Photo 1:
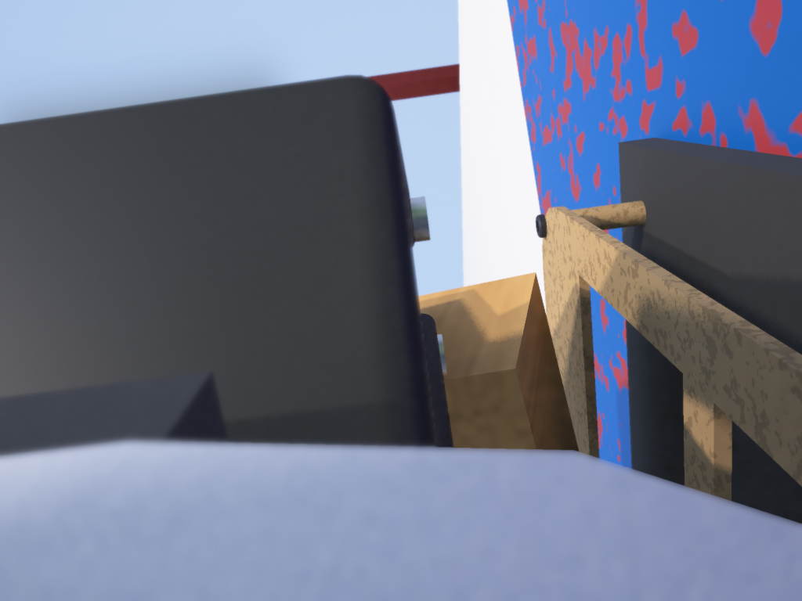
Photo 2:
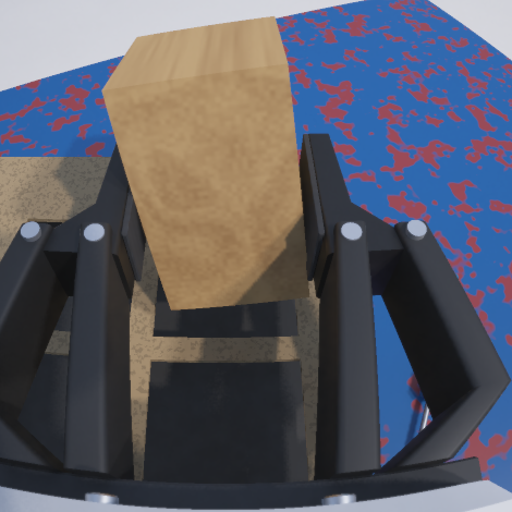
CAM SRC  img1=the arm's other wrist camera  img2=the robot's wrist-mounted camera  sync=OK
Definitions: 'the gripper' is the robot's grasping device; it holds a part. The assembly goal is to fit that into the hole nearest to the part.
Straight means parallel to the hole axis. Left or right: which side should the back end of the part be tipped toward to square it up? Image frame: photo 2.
Right
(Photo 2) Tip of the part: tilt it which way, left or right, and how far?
8° to the left
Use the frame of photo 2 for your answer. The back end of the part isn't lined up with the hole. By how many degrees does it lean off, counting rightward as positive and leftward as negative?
-8°
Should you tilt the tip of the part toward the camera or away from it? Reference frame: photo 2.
away
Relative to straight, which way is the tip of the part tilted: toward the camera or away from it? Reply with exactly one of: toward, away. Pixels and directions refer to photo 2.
toward
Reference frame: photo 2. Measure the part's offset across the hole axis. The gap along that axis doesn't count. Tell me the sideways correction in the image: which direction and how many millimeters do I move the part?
Left, 4.4 mm
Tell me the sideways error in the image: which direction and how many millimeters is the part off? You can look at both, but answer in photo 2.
Right, 4.4 mm
